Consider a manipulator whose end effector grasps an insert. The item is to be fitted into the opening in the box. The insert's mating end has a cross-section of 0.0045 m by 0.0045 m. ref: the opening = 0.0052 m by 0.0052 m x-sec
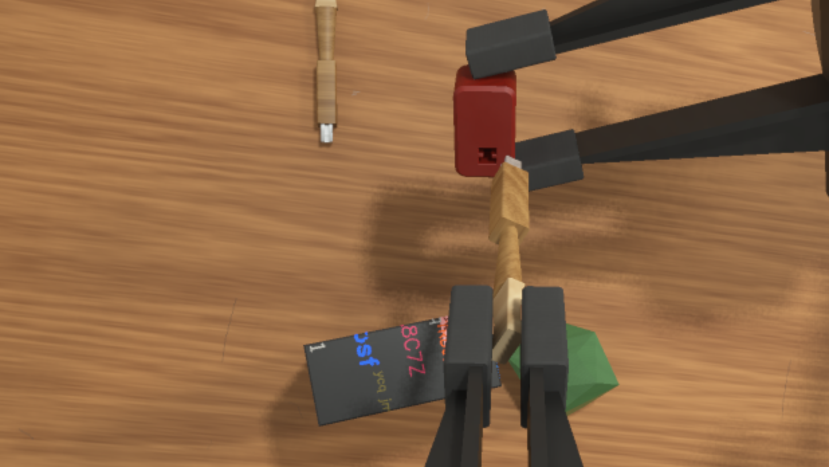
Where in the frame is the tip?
[510, 164]
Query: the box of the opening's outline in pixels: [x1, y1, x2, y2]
[478, 148, 496, 163]
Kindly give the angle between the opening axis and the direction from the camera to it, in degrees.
29°
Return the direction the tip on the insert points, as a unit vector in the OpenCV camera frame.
[0.01, -0.60, 0.80]
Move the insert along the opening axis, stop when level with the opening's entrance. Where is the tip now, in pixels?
[510, 149]
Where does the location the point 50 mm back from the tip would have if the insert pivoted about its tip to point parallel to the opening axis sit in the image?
[508, 269]
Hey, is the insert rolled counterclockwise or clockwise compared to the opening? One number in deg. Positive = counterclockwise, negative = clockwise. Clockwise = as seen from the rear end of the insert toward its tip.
-27
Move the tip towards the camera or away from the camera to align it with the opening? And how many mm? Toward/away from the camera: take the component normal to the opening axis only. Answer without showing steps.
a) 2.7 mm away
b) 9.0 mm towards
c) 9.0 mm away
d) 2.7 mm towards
a
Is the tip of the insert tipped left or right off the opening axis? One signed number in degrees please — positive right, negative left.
0
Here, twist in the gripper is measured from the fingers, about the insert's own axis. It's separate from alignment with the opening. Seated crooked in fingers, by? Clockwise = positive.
+27°
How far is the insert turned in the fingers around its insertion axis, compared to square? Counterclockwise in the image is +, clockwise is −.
-27°
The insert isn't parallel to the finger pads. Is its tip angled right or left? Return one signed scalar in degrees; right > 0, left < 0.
0
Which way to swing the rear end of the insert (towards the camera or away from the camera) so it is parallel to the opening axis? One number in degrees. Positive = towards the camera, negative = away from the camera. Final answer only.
+1
